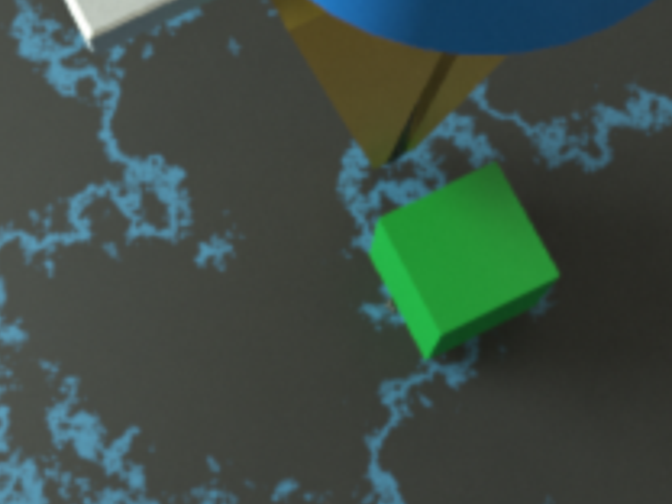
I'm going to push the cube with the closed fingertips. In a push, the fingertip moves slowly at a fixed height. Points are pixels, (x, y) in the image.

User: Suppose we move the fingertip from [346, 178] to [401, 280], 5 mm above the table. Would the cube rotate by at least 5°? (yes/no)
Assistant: yes
